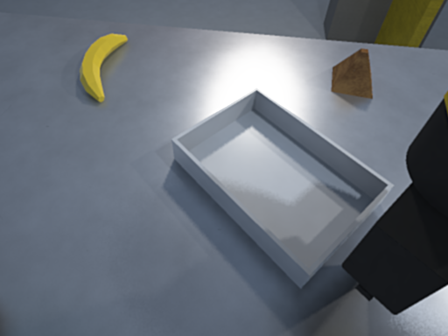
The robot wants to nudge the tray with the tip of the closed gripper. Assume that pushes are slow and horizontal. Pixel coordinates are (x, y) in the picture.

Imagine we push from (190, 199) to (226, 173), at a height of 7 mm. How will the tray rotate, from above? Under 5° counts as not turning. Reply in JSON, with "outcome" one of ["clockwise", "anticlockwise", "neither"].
{"outcome": "clockwise"}
